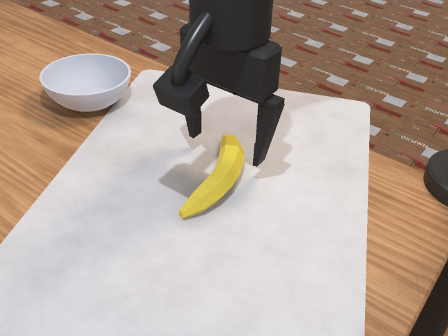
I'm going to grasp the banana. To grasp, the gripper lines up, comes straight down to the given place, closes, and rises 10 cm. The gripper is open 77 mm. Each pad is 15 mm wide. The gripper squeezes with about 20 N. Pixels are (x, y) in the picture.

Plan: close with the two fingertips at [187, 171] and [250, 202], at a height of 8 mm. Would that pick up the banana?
Yes
